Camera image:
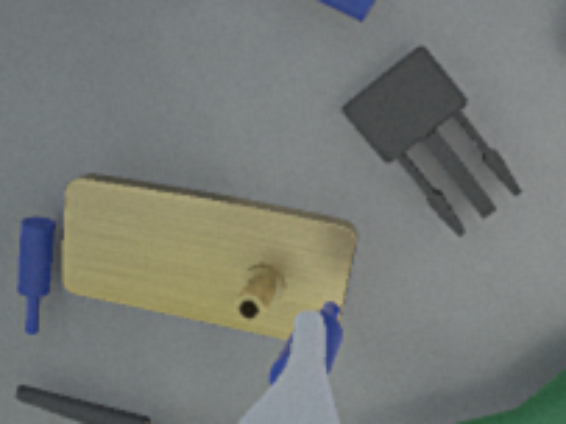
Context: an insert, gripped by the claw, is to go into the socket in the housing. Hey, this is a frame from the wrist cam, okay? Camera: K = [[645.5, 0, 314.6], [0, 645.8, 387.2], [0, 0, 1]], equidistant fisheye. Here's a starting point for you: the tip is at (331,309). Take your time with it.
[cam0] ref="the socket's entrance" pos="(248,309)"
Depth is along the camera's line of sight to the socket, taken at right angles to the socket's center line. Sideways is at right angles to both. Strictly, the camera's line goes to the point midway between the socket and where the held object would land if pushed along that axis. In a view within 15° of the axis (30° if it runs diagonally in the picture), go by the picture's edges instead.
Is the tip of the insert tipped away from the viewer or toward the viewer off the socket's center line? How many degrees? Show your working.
If it were straight, the insert would be seen about 22° from end-on
It's seen about 24° from end-on
Its back end leans 24 - 22 = 2° away from the viewer, so its tip points toward the viewer
Answer: 2° toward
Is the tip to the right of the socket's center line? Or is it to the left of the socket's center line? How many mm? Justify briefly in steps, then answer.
Tip at (331,309), socket at (248,309)
Gap along the axis ≈ 0.3 mm
Pushed straight in, it lands at (331,309)
Its miss has a component of 75.2 px to the right
Scale that way ≈ 4.0 px/mm
Offset = 75.2 / 4.0 = 18.8 mm
Answer: 18.8 mm right
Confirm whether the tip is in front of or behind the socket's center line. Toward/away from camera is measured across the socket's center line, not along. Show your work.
Tip at (331,309), socket at (248,309)
Gap along the axis ≈ 0.3 mm
Pushed straight in, it lands at (331,309)
Its miss has a component of 34.7 px toward the viewer
Scale that way ≈ 3.67 px/mm
Offset = 34.7 / 3.67 = 9.5 mm
Answer: In front
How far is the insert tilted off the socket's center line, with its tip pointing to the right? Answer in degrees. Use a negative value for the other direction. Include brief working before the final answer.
Tip at (331,309)
10 mm back along its center line: (323,325)
If it were straight, that would be at (326,325)
The difference has a component of 2.8 px to the left
At about 4.28 px/mm, that's 2.8 / 4.28 = 0.7 mm
Its back end leans asin(0.7 / 10) = 4° that way, so its tip points to the right
Answer: 4
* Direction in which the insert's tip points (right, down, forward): [0.20, -0.47, 0.86]
